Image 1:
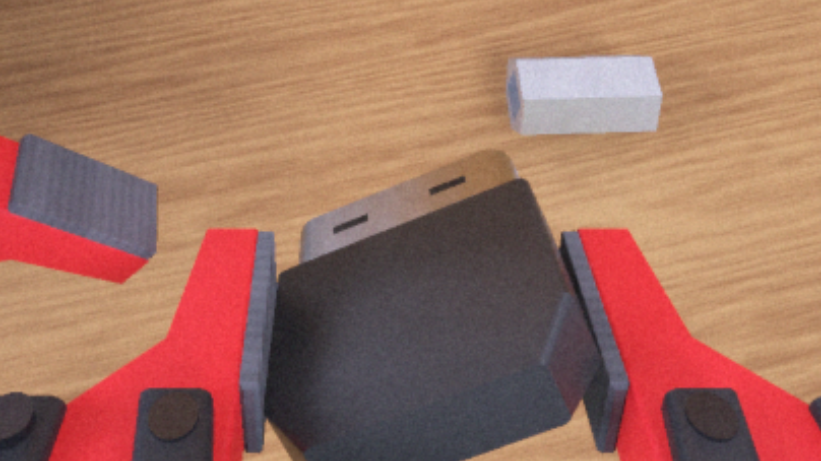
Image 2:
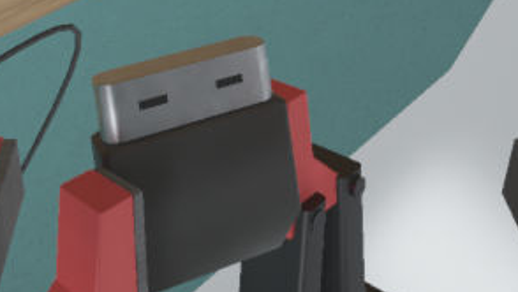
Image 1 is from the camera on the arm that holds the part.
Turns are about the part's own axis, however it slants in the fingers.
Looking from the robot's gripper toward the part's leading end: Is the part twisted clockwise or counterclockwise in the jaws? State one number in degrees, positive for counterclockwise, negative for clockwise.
25
